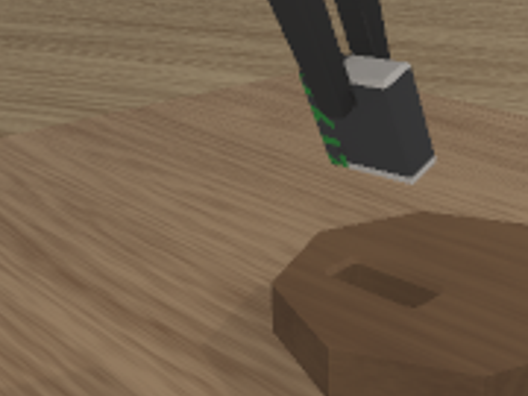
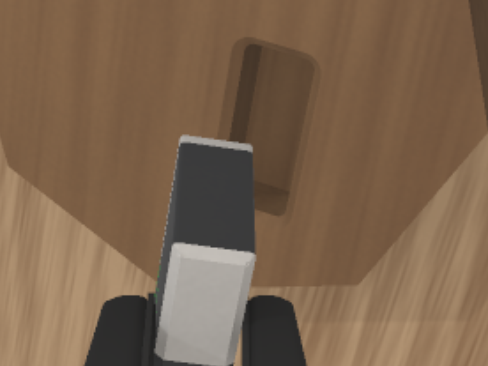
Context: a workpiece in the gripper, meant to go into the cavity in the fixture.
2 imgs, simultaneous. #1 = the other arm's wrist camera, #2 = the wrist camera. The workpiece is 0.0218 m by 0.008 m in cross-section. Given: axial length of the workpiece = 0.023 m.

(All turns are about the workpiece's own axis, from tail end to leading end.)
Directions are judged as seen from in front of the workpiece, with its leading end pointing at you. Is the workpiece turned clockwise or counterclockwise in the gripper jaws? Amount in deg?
counterclockwise, 9 degrees
